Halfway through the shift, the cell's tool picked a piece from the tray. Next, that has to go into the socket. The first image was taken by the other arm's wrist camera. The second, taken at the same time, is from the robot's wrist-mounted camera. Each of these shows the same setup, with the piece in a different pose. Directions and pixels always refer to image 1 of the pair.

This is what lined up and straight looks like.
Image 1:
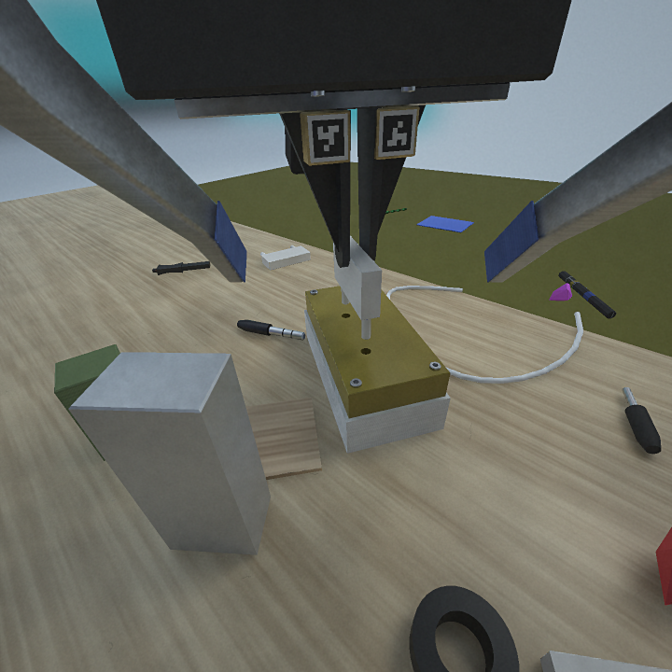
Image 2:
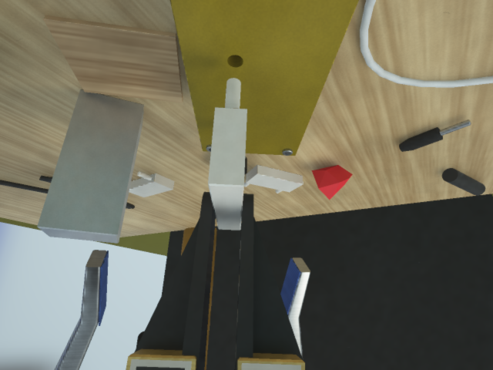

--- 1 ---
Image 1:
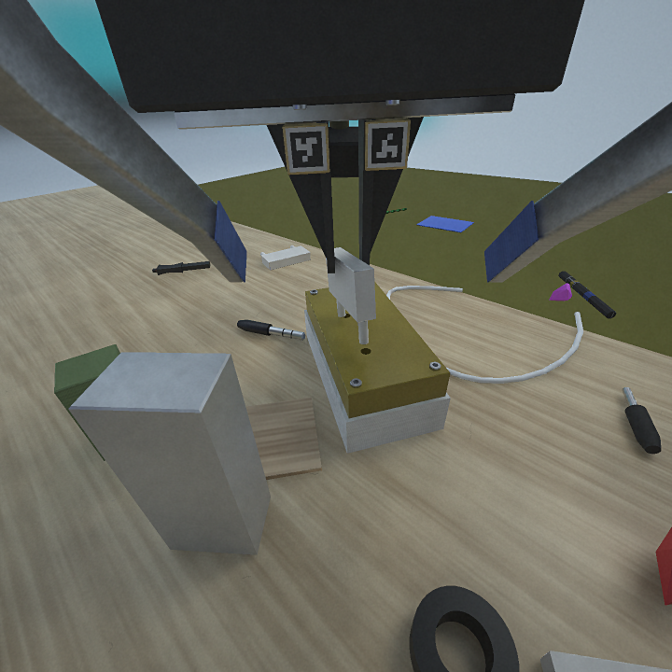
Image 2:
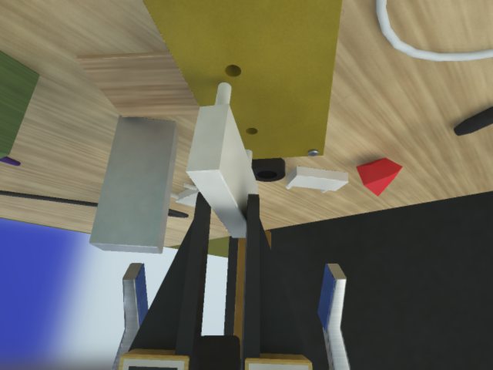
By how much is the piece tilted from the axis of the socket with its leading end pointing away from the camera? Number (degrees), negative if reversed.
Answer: -8
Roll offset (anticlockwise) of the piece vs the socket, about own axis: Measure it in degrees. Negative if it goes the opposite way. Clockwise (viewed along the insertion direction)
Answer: 2
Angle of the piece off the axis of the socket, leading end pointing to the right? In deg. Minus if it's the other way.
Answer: 3
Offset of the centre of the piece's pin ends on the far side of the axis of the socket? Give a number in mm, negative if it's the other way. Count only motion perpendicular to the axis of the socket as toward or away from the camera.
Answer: -4.7

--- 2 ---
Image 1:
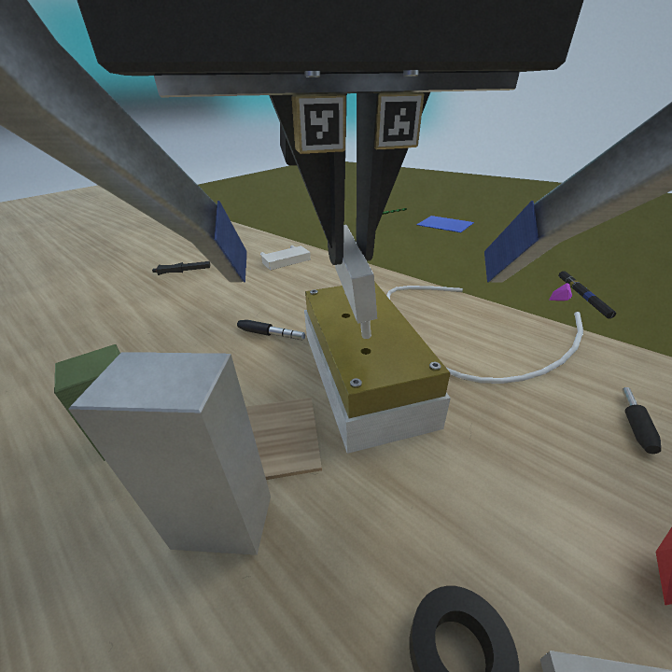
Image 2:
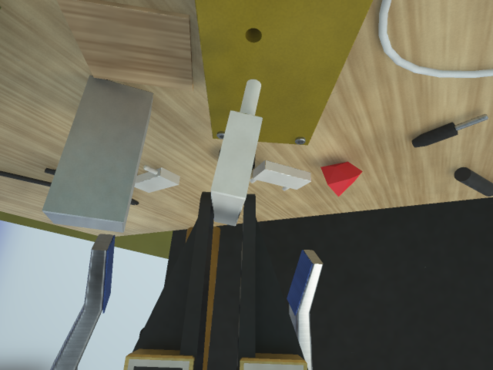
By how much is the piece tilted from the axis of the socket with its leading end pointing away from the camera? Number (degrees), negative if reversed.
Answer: 8
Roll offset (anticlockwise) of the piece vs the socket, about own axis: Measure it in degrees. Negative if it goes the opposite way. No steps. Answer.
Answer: -4
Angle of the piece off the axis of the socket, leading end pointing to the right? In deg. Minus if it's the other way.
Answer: 6
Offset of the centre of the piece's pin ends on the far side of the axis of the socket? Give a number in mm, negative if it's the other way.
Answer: -3.4

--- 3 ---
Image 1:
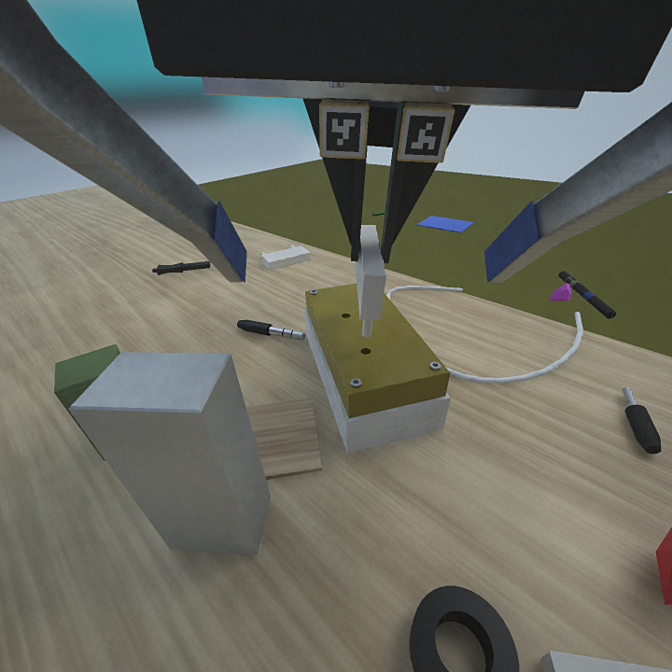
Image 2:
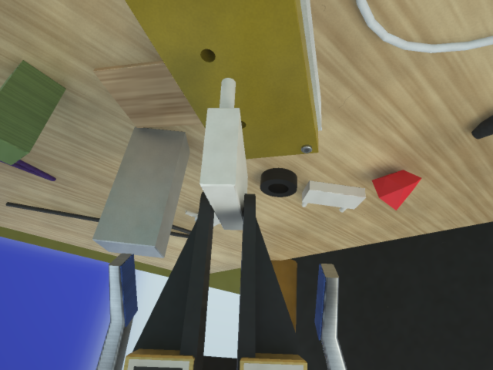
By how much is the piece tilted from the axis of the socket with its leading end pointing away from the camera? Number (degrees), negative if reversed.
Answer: 7
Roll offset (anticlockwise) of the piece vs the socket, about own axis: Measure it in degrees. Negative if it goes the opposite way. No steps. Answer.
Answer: -15
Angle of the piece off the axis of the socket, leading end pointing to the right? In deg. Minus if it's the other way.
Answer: -4
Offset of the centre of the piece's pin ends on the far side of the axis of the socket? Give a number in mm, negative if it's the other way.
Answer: 1.4

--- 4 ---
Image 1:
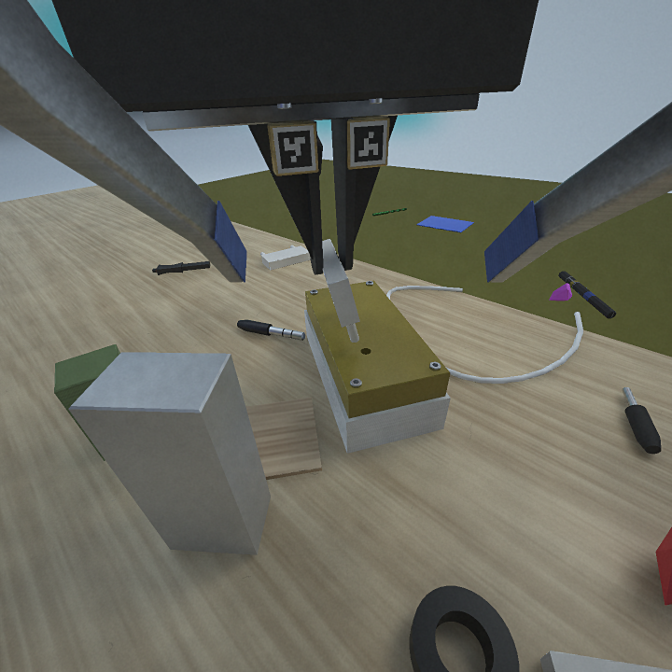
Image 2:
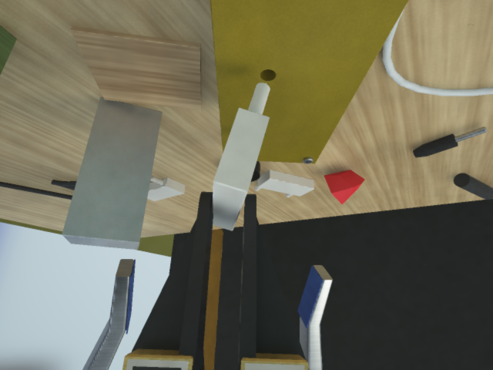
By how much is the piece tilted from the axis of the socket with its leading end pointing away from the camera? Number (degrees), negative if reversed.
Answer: 4
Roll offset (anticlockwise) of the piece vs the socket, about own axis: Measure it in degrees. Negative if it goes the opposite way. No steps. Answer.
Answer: -5
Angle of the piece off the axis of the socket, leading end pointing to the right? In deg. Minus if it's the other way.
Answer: 13
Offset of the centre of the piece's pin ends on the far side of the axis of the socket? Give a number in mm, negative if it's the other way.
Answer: 1.4

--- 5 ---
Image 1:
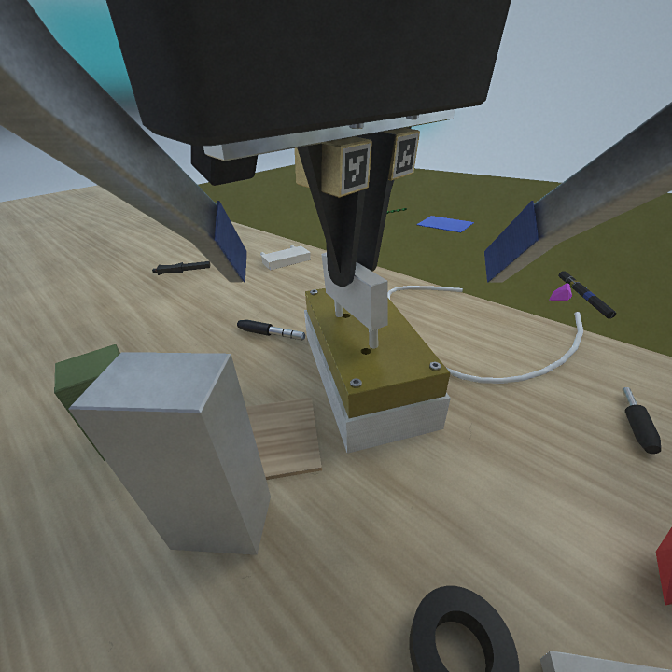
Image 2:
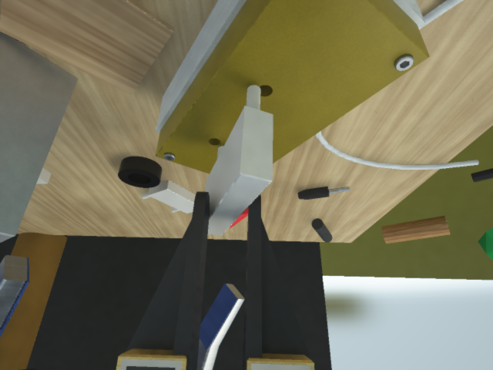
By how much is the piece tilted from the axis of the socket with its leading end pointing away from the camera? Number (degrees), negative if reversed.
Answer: 0
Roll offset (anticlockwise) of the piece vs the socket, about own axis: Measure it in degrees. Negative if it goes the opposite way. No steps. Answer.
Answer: 13
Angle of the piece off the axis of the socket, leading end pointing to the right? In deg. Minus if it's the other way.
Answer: 3
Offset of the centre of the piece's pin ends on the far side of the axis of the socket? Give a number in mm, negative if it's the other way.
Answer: -0.2
